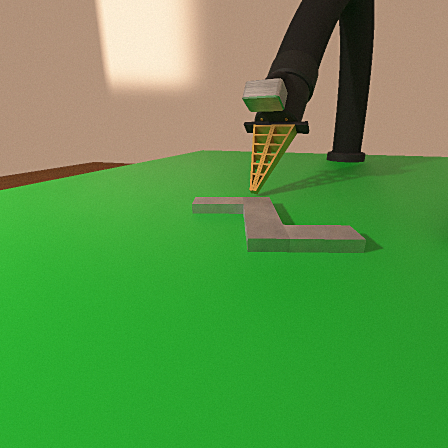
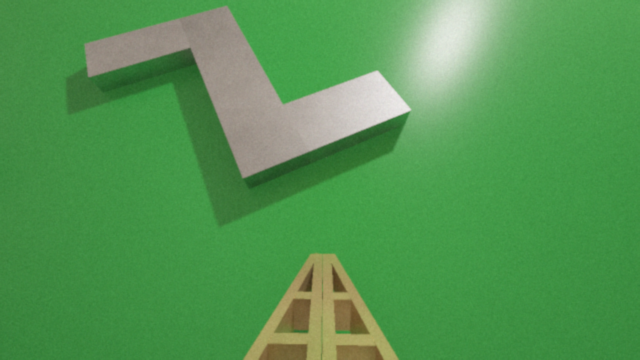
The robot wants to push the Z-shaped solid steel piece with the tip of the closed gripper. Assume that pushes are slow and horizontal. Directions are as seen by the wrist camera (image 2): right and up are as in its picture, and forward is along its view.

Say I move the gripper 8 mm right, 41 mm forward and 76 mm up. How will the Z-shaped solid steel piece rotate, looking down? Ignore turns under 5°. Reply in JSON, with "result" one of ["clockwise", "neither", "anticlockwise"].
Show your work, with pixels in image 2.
The push goes from (322, 263) to (337, 89).
In image 2, it goes mostly up.
The center of mass is at (236, 81).
The push's line passes right of the center of mass.
Pushing up, right of the center of mass, turns it counterclockwise.
Answer: {"result": "anticlockwise"}

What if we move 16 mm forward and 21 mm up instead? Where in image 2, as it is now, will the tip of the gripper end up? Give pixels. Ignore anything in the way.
(322, 201)

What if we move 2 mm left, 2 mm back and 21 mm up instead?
(317, 205)
